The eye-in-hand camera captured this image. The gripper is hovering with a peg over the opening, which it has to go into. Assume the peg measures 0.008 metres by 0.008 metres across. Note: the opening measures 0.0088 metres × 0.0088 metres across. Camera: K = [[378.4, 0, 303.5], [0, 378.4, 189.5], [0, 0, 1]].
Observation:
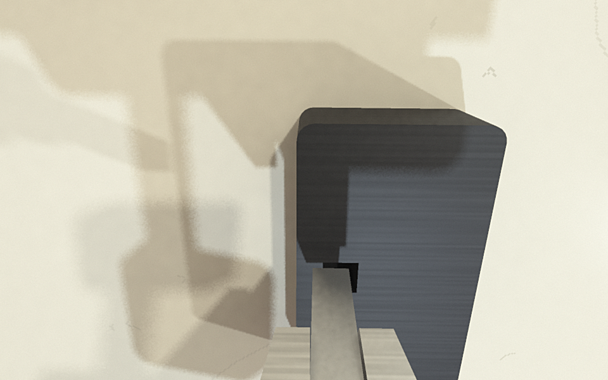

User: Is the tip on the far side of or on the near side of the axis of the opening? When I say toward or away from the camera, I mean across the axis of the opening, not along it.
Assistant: near side
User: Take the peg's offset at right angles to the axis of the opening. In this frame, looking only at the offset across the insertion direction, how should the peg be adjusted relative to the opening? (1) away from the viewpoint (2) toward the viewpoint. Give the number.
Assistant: 1
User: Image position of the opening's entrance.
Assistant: (339, 277)
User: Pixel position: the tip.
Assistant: (330, 283)
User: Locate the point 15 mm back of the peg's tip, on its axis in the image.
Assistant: (332, 330)
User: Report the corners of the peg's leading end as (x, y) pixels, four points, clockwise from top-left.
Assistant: (312, 267), (348, 268), (346, 298), (312, 297)
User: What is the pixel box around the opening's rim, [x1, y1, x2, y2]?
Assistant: [321, 262, 358, 293]
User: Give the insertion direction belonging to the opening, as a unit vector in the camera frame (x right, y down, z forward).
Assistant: [0.01, -0.36, 0.93]
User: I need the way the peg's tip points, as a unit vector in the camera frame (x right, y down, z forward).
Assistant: [0.03, -0.36, 0.93]
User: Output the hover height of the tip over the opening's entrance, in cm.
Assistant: 0.78
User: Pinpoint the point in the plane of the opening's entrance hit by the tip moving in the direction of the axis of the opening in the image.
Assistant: (328, 264)
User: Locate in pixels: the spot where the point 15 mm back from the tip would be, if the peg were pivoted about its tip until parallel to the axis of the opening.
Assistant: (334, 330)
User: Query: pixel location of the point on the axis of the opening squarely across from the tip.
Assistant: (342, 297)
